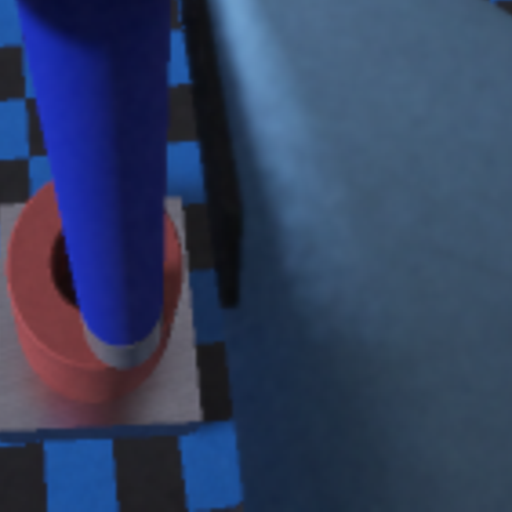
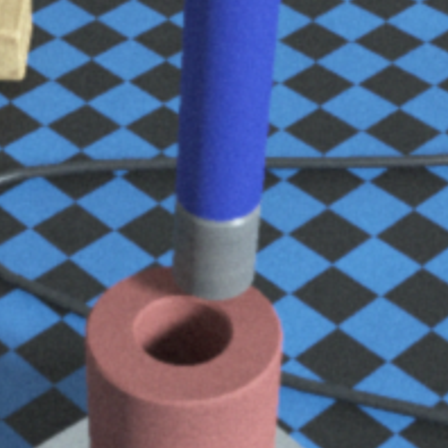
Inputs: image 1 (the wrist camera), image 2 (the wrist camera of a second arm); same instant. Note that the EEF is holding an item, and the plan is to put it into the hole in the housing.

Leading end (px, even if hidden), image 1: [123, 323]
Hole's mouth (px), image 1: [94, 261]
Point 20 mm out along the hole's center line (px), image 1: [95, 217]
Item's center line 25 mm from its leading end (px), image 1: [118, 272]
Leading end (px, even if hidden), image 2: [212, 276]
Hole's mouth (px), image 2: [183, 329]
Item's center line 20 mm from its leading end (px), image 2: [221, 153]
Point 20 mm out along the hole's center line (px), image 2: [184, 203]
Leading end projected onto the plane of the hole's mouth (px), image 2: [212, 287]
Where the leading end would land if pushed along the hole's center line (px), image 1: [122, 326]
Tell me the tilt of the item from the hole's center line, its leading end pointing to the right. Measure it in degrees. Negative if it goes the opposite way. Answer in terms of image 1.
3
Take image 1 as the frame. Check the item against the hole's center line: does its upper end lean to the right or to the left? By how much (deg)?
3° left
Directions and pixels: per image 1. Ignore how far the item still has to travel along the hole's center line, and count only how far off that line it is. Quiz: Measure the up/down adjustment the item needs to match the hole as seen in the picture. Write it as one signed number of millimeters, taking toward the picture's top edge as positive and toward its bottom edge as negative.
+8 mm
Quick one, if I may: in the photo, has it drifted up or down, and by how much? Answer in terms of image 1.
Down, 8 mm
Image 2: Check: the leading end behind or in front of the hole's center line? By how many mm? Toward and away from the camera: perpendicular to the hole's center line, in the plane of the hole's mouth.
8 mm behind
